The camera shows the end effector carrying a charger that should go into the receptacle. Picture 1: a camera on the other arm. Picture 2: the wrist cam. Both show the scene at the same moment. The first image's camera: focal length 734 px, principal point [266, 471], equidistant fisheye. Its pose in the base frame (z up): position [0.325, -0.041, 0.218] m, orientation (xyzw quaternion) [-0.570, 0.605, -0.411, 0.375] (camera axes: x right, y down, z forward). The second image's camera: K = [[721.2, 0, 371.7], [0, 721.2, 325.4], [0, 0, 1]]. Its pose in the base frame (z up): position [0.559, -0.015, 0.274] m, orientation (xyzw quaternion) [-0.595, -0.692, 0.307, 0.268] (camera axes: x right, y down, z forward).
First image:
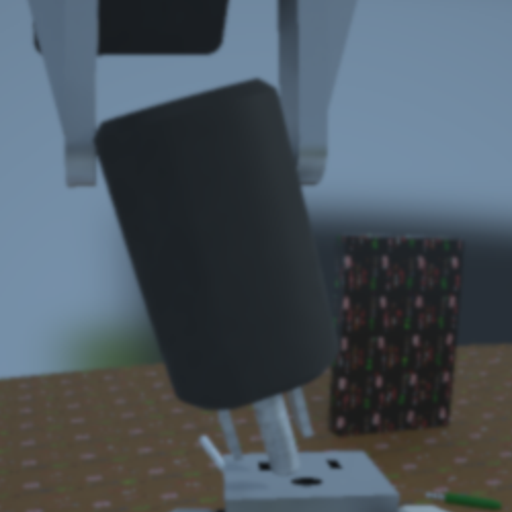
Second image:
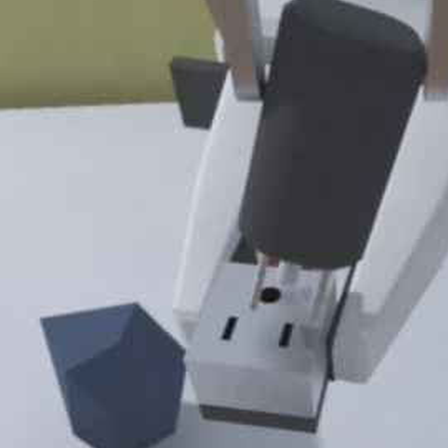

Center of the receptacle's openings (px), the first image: [302, 472]
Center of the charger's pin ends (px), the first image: [277, 454]
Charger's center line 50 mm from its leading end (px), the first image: [195, 162]
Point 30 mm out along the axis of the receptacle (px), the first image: [302, 299]
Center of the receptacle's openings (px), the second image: [263, 314]
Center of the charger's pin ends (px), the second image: [284, 295]
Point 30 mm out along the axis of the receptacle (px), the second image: [245, 210]
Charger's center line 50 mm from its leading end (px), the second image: [344, 76]
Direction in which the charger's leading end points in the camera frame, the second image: [-0.28, 0.77, 0.57]
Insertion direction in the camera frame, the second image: [0.00, 0.65, 0.76]
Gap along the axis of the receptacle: 4 mm
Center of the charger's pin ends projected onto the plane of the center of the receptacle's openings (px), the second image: [286, 307]
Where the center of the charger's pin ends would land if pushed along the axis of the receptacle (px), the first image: [277, 477]

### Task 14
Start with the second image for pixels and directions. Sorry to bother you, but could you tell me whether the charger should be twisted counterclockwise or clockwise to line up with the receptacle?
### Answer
Clockwise

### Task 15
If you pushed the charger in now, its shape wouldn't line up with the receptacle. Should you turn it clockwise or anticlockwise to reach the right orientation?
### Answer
Turn it clockwise.

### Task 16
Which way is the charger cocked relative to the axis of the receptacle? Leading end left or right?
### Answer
Left

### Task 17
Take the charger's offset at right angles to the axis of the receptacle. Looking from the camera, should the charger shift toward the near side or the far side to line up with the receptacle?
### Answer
Near side

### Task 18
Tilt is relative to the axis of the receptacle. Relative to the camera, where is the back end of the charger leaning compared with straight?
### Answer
Away from the camera

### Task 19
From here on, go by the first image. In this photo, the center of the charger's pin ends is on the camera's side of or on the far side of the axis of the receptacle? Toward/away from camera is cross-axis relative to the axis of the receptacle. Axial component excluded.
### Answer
Camera's side

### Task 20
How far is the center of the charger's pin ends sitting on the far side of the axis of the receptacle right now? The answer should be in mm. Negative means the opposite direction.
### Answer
-3
